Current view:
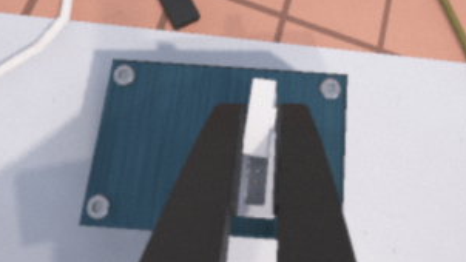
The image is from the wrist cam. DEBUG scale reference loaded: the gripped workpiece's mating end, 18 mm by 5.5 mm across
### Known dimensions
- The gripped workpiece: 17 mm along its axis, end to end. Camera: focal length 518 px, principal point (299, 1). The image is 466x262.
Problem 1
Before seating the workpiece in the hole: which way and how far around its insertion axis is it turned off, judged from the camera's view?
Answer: clockwise 3.2°

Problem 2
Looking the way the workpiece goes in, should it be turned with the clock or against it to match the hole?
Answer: Against it

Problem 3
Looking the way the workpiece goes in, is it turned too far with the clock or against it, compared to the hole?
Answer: With it

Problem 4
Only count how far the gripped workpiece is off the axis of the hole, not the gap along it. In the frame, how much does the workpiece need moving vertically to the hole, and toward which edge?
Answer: 13 mm, toward the bottom edge

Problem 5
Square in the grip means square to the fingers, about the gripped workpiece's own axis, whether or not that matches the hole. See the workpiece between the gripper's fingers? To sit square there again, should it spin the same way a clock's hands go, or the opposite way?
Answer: It should spin the opposite way to a clock's hands, by 7.0°.

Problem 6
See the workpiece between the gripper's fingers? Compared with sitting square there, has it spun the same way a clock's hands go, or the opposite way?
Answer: It has spun the same way as a clock's hands, by 7.0°.

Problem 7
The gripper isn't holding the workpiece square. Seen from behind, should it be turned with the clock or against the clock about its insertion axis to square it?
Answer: It should be turned against the clock.

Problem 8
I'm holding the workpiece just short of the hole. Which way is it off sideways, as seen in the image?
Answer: Right.

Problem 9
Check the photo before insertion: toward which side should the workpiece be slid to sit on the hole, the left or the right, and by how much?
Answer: The left, 1 mm

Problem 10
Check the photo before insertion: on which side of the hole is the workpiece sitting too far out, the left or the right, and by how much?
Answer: The right, 1 mm
